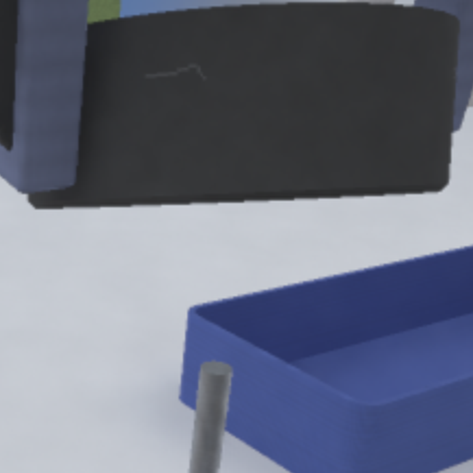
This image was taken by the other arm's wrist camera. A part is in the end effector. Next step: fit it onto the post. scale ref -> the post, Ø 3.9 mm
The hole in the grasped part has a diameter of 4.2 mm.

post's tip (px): [216, 367]
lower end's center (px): [232, 200]
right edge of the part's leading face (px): [444, 191]
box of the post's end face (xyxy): [200, 361, 232, 374]
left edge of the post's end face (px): [200, 366]
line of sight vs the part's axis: 89 degrees
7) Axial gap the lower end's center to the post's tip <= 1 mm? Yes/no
no
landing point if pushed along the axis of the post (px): [211, 370]
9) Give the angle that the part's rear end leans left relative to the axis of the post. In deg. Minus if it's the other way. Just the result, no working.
7
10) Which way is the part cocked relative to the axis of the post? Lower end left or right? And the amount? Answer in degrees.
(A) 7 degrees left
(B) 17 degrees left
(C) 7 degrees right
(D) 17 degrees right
C
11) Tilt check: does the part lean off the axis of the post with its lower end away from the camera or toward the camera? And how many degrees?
toward, 14 degrees
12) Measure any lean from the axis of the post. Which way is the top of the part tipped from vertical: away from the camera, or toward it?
away
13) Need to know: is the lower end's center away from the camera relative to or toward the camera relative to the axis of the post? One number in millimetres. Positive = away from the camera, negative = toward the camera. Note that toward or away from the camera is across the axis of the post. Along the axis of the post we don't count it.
-0.9
